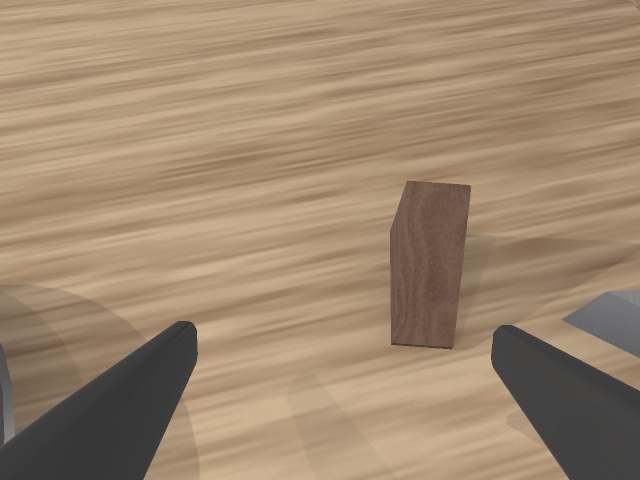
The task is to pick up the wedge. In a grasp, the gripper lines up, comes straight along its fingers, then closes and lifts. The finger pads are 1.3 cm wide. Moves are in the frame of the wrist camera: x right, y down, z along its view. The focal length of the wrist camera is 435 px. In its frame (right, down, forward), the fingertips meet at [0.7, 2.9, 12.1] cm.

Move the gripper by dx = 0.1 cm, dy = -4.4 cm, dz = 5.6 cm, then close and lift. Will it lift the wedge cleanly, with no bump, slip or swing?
No
